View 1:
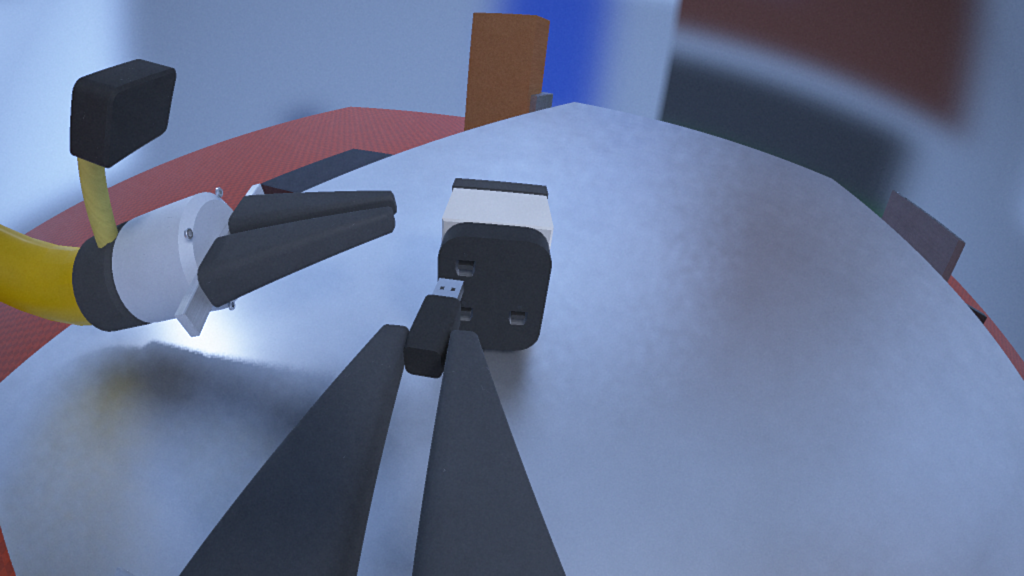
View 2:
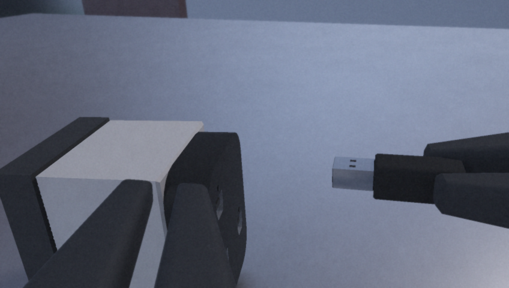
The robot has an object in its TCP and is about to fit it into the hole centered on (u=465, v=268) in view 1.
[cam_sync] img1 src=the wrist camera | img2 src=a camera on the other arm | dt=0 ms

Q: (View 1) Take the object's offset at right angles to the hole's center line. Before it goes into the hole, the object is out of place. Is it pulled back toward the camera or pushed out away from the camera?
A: Pulled back
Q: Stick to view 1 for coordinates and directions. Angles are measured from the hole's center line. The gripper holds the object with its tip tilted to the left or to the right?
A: The tip is tilted to the right.
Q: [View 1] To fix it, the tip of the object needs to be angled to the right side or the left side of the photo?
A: It needs to be angled to the left side.
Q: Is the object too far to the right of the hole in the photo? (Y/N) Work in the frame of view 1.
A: N
